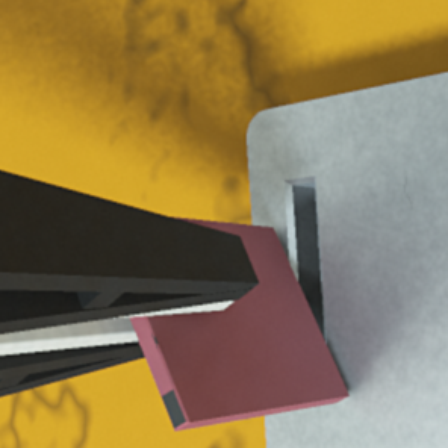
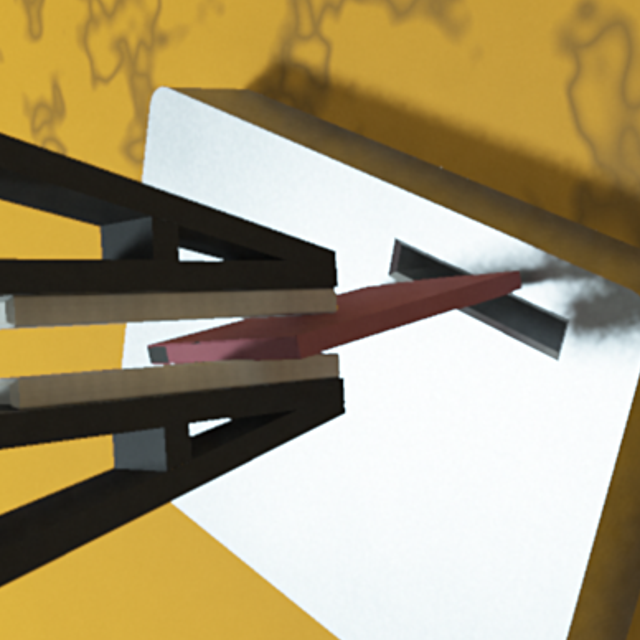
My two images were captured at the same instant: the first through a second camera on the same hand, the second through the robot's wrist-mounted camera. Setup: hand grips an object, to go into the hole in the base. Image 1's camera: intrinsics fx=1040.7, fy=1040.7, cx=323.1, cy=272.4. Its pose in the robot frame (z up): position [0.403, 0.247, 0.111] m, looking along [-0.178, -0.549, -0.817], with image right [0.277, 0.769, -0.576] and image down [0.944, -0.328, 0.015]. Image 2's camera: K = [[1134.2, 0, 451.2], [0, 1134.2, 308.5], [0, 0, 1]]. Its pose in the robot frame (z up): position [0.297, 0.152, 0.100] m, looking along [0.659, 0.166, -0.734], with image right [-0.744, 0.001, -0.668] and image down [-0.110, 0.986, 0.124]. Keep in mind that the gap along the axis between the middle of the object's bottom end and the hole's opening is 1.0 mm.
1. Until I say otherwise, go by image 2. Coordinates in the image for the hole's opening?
(472, 296)
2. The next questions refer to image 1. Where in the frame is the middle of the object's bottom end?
(305, 313)
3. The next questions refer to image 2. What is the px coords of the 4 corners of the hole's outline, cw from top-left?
(397, 244), (563, 323), (555, 354), (392, 272)
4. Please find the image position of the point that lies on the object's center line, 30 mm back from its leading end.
(233, 347)
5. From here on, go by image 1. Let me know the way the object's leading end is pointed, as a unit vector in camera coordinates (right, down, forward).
[0.51, 0.02, 0.86]
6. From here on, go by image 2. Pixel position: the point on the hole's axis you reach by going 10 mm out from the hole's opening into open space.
(411, 306)
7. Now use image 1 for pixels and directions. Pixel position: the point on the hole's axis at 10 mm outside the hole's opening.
(257, 284)
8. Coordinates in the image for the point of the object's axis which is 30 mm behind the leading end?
(150, 317)
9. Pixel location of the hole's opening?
(306, 282)
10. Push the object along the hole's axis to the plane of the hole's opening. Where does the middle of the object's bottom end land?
(309, 313)
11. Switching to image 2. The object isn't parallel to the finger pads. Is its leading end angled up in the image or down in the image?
Up
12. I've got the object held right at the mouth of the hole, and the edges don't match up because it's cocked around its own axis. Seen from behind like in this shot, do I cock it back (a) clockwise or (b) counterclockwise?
a
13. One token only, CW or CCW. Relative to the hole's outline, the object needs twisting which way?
CW
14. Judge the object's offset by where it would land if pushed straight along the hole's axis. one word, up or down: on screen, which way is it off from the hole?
up
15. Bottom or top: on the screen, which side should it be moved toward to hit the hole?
bottom
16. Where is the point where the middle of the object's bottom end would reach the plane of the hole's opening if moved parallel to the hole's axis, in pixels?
(447, 285)
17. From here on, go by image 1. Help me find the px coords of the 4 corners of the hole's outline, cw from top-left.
(288, 185), (311, 181), (324, 382), (301, 383)
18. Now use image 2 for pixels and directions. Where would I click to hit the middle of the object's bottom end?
(441, 286)
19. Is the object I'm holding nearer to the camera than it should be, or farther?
It's farther than it should be.
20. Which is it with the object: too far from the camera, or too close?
Too far from the camera, 3.5 mm.
